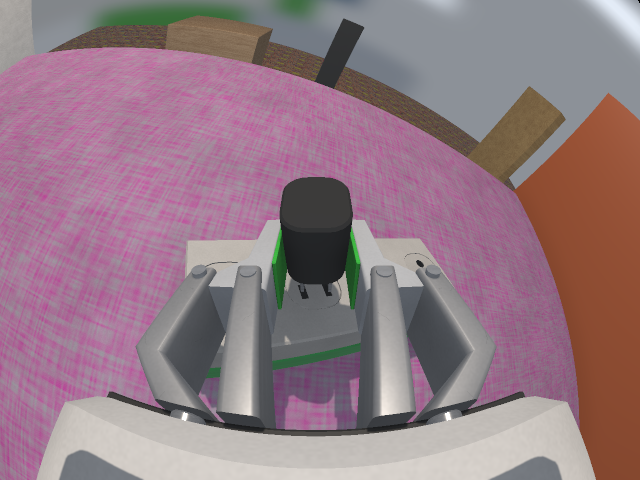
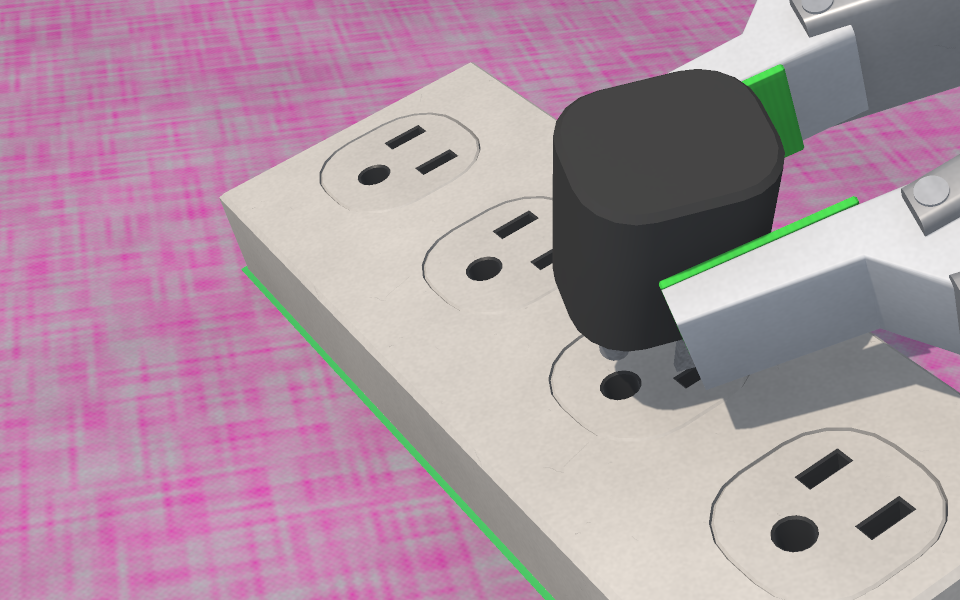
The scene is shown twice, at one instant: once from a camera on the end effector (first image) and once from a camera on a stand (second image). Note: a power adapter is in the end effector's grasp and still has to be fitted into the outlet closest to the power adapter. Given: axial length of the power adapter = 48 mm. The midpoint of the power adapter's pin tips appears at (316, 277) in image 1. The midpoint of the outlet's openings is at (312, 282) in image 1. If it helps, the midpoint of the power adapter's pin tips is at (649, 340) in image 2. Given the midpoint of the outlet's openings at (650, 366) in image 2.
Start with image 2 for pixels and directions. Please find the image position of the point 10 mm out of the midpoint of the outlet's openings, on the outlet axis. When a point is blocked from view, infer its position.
(640, 320)

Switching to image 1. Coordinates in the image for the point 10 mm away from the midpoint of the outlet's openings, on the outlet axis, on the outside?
(318, 269)

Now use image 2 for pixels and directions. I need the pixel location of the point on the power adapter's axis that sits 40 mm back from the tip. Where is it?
(664, 179)

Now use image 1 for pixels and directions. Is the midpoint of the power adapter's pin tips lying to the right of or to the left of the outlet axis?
Right

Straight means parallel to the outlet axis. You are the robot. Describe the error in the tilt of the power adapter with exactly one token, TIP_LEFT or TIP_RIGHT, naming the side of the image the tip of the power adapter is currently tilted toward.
TIP_RIGHT

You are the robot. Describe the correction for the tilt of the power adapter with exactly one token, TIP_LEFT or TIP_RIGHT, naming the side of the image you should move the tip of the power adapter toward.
TIP_LEFT

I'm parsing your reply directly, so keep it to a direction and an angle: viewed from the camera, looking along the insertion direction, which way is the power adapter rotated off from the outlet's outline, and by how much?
clockwise 18°

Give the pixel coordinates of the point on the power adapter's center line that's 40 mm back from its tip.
(316, 217)

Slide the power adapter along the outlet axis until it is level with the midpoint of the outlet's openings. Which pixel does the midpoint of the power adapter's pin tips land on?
(313, 283)

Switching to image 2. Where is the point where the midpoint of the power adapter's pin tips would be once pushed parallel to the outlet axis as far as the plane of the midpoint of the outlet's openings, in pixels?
(653, 363)

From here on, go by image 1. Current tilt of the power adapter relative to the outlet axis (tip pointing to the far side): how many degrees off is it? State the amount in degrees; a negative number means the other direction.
12

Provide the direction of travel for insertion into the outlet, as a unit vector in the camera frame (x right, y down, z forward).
[-0.29, 0.70, 0.65]

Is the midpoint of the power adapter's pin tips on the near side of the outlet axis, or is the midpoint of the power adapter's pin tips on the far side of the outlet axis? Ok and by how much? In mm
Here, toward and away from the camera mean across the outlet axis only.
Near side, 0.6 mm

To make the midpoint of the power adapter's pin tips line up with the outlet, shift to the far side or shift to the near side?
Far side
